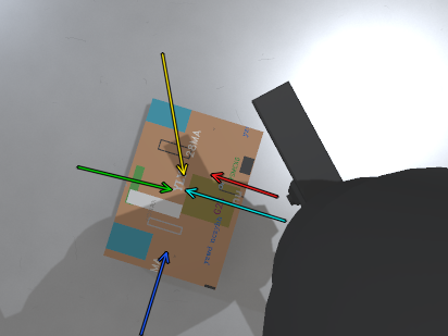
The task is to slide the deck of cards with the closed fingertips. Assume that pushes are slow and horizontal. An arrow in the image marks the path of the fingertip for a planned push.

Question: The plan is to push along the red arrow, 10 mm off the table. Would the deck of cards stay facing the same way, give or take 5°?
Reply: No.
